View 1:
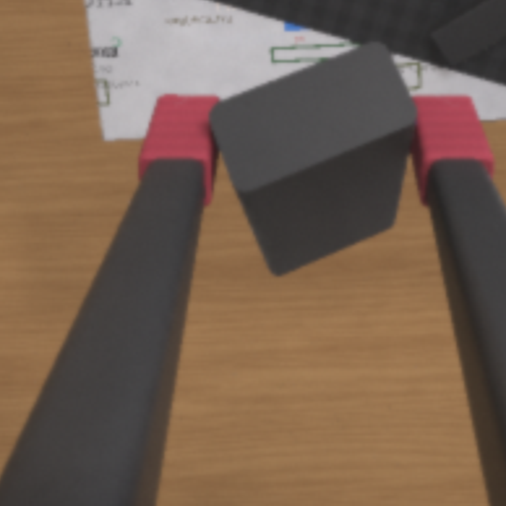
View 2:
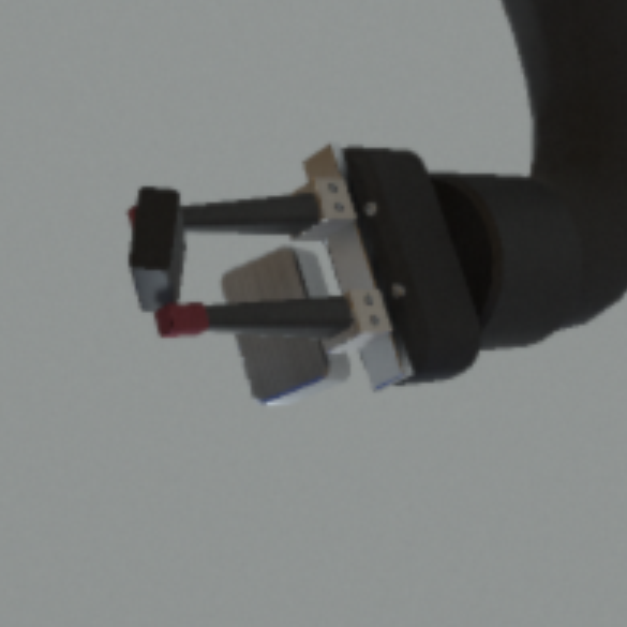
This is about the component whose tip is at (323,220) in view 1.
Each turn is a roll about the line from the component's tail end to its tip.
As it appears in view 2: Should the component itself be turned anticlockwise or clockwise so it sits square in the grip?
anticlockwise
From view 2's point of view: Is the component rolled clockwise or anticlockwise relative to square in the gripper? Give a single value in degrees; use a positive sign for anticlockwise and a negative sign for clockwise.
-22
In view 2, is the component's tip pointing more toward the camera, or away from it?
toward
